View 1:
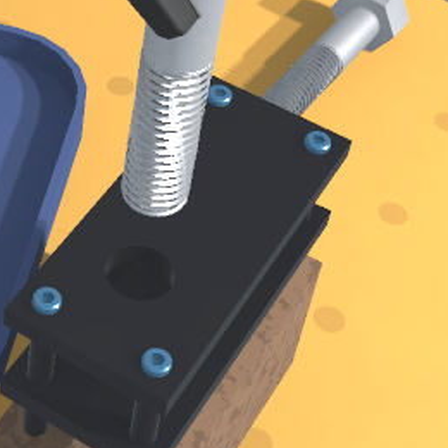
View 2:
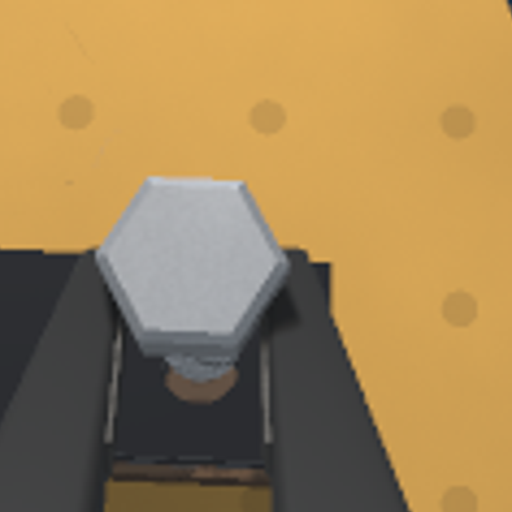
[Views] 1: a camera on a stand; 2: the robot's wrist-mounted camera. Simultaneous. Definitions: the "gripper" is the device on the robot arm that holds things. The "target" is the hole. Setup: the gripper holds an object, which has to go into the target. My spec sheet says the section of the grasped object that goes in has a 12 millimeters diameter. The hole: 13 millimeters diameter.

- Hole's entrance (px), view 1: (140, 272)
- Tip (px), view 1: (154, 192)
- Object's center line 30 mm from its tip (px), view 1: (175, 68)
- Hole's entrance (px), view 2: (199, 364)
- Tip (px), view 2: (201, 344)
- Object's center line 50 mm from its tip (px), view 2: (194, 288)
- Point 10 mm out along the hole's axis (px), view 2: (198, 357)
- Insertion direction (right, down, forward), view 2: [0.00, 0.28, 0.96]
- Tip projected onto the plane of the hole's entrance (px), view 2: (203, 362)
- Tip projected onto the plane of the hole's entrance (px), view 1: (140, 276)
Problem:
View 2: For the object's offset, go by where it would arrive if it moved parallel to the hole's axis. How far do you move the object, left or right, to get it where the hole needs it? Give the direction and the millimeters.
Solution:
0.7 mm left
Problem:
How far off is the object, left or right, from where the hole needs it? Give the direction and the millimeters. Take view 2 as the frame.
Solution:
0.7 mm right
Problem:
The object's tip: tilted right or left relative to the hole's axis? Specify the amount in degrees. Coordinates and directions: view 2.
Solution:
0°
